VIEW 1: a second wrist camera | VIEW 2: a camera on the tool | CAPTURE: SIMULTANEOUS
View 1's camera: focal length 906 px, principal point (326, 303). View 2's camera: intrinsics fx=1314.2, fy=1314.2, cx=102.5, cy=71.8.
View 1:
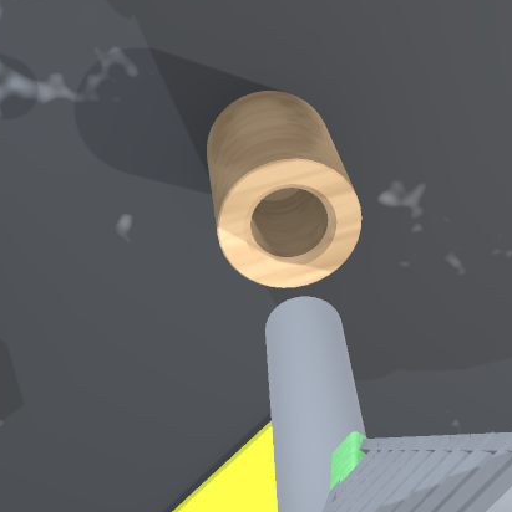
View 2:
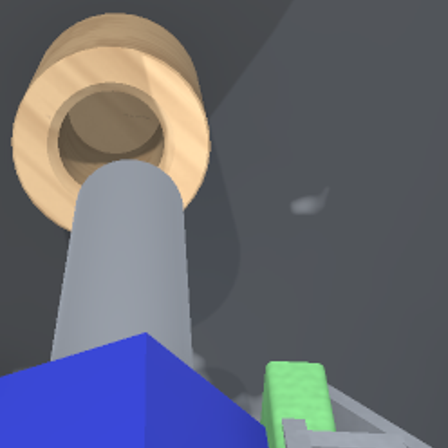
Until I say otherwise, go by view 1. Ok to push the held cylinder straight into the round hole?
No. Tilt the held cylinder's back end 3 degrees right and 4 degrees farther from the camera, pivoting on its leading end. Shift the held cylinder 2.8 mm right and 1.9 mm closer to the camera. Then push it straight in.
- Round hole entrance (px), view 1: (290, 226)
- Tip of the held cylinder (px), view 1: (303, 330)
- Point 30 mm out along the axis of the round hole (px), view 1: (311, 300)
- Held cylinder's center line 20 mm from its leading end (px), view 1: (312, 392)
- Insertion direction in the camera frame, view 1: [-0.16, -0.53, 0.83]
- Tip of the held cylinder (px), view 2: (129, 210)
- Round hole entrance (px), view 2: (110, 145)
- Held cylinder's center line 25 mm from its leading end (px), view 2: (125, 291)
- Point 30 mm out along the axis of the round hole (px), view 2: (105, 195)
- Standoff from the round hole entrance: 35.8 mm
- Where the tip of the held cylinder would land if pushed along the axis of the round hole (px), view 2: (132, 148)
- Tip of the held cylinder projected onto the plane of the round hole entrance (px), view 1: (280, 237)
